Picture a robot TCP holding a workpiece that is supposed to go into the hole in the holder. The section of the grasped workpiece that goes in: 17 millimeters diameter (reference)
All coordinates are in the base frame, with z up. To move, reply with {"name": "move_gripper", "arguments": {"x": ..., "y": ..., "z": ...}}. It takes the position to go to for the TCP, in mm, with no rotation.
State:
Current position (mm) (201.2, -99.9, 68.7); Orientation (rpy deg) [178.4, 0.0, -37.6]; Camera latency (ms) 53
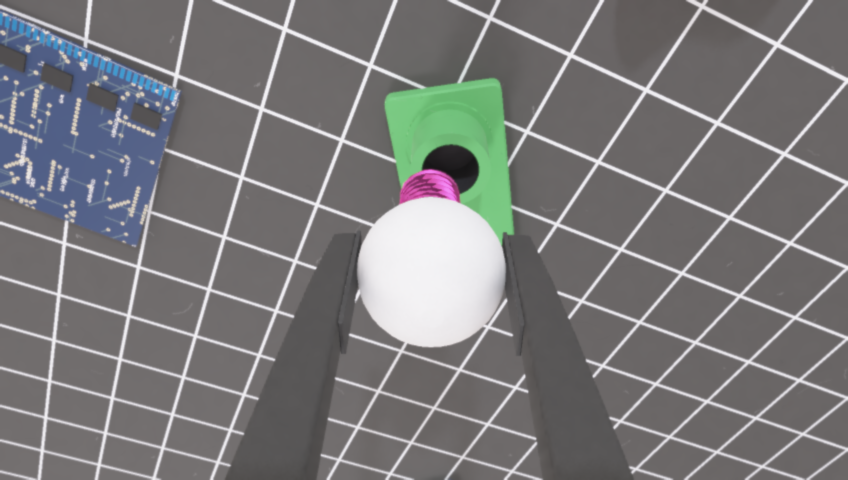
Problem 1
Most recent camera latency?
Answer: 53 ms

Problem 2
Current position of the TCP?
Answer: (201.2, -99.9, 68.7)

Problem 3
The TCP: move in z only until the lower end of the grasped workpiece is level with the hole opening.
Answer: {"name": "move_gripper", "arguments": {"x": 201.2, "y": -99.9, "z": 53.9}}
